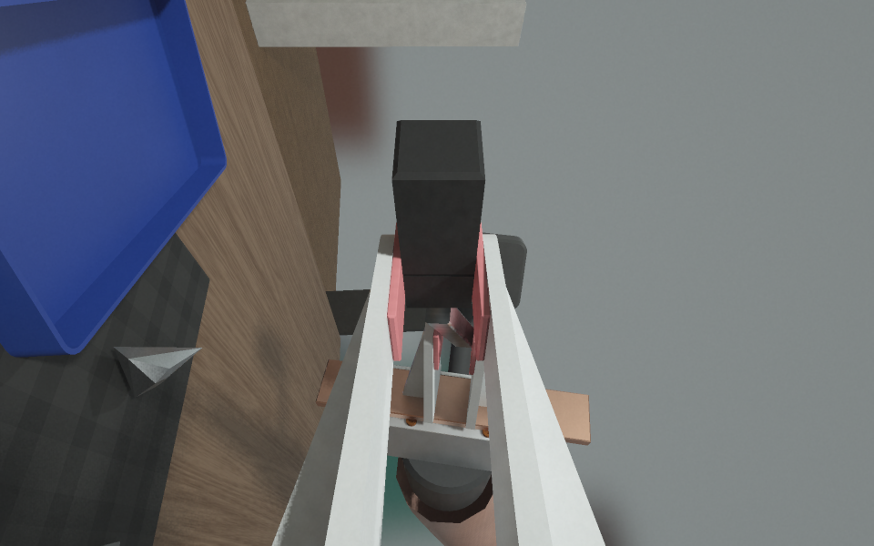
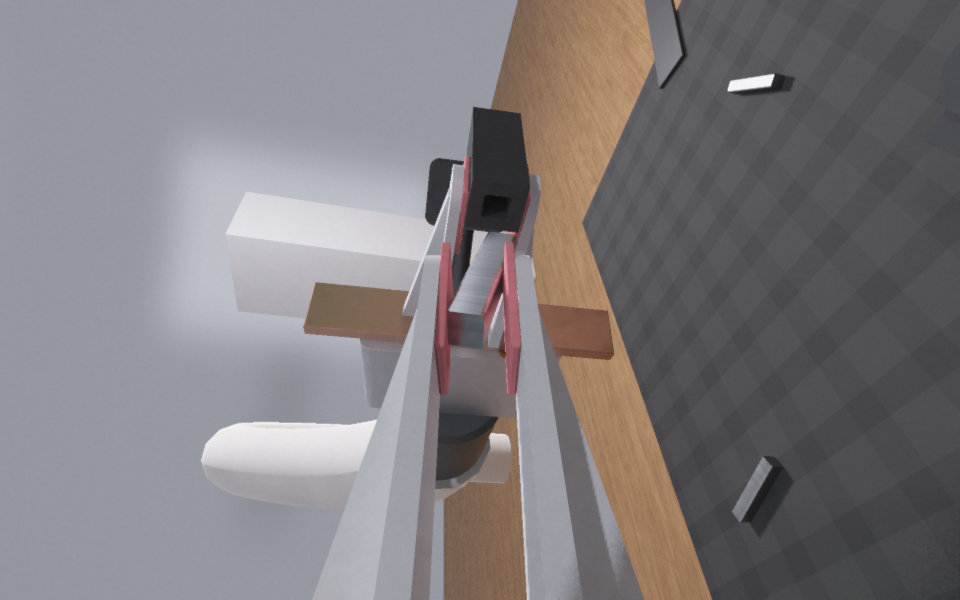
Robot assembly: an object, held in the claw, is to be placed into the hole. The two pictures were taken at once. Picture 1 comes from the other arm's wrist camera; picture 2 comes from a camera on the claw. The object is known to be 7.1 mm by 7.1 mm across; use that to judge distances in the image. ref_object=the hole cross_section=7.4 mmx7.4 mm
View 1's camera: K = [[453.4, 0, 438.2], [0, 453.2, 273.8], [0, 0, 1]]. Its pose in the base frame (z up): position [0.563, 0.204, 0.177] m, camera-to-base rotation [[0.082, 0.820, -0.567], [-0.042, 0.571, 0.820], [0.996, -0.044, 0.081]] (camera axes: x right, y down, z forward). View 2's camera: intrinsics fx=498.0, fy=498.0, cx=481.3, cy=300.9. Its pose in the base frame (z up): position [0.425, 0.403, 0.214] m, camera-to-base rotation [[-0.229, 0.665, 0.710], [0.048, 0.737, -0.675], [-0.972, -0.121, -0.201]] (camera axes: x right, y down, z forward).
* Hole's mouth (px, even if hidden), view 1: (438, 281)
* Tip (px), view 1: (438, 311)
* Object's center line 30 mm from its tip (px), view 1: (460, 333)
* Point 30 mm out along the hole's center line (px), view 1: (438, 337)
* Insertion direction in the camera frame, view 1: [0.00, -0.57, -0.82]
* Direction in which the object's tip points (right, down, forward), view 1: [-0.25, -0.32, -0.91]
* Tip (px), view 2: (500, 246)
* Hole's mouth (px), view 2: (496, 207)
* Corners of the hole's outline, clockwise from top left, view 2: (484, 194), (512, 198), (507, 220), (480, 217)
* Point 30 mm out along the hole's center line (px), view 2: (500, 288)
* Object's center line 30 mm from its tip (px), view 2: (472, 309)
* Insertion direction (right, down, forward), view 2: [-0.01, -0.73, 0.68]
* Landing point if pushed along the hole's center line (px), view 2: (498, 201)
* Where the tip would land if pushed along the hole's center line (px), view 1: (438, 273)
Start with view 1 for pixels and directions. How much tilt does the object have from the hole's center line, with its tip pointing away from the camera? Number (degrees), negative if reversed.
-15.2
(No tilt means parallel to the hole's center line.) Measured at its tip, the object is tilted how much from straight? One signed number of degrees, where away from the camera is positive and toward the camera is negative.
-15.2°
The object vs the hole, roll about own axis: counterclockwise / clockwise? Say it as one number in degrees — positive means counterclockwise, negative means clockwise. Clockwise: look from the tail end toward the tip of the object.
8.3
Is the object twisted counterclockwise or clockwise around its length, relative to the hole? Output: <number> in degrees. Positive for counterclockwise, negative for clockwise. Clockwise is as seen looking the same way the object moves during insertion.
8.3
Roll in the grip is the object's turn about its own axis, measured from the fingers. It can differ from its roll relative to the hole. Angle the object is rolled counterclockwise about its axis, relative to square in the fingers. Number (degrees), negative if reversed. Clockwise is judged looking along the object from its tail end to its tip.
-1.9
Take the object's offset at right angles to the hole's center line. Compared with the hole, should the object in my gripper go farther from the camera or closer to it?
It should go closer to the camera.
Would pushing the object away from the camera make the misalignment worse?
Yes
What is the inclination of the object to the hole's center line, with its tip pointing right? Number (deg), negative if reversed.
-14.6
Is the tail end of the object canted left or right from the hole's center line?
Right
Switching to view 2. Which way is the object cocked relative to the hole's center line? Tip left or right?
Right
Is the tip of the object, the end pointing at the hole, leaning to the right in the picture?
Yes
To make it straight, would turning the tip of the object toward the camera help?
Yes
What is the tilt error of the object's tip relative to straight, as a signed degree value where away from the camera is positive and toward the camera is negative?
+17.8°
